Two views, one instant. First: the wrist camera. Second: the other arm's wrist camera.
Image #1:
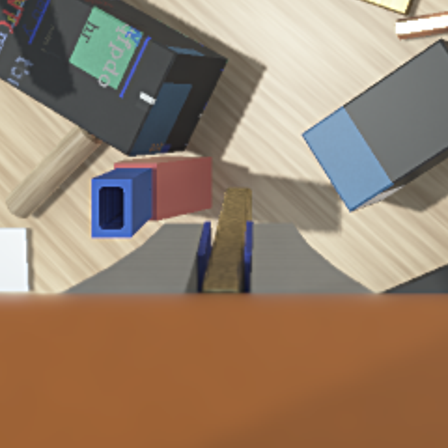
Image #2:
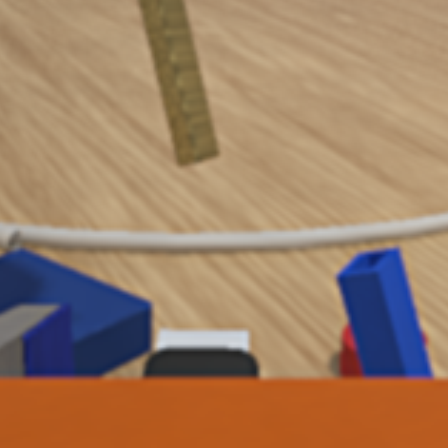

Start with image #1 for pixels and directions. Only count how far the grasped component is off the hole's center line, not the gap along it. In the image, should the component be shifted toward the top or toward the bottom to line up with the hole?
Toward the bottom
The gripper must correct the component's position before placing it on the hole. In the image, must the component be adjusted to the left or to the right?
To the left
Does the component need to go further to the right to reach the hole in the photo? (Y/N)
N
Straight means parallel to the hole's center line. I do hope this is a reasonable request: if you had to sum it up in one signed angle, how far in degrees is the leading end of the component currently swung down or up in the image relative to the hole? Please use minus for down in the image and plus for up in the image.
+6°
